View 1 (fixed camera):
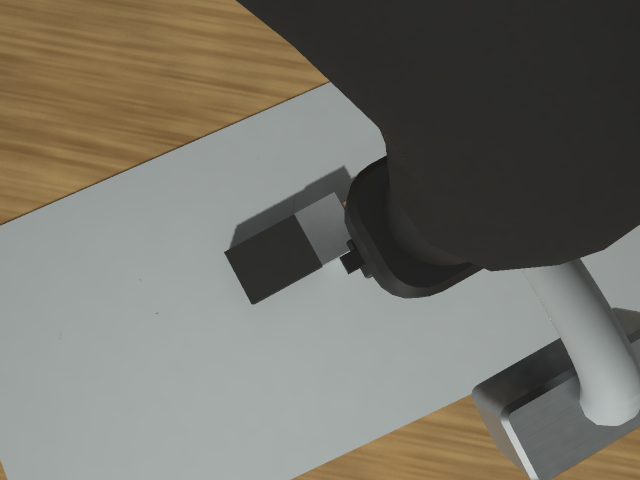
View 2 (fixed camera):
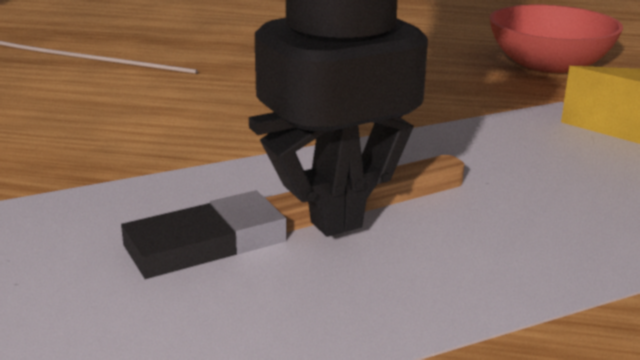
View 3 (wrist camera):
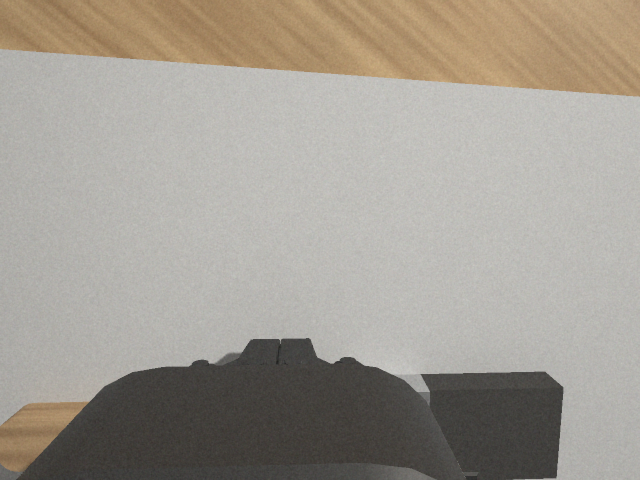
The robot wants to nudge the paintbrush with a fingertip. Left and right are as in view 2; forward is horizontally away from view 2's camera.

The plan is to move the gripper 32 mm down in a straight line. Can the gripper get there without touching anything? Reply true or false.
false
